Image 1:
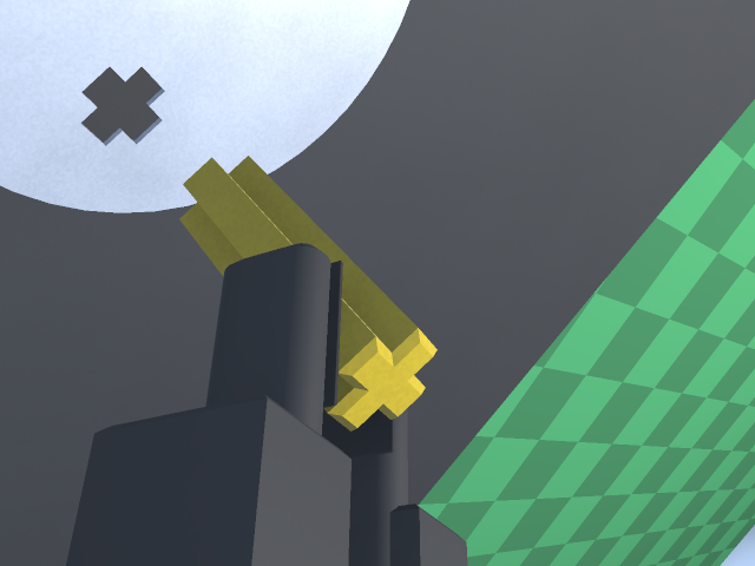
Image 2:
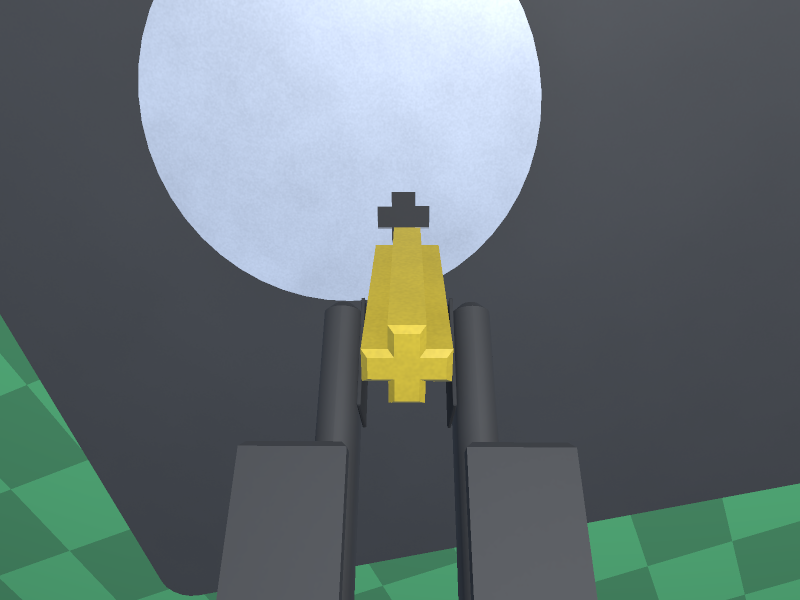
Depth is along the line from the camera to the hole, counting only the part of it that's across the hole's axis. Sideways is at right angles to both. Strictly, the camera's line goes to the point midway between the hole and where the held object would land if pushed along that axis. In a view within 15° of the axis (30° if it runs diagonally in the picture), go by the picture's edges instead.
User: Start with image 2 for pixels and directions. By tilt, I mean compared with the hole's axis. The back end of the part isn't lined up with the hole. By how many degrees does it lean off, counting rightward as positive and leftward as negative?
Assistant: -2°
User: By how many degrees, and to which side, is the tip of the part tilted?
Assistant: 2° to the right
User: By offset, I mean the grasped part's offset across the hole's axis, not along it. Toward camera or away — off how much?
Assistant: 2.6 mm toward the camera.
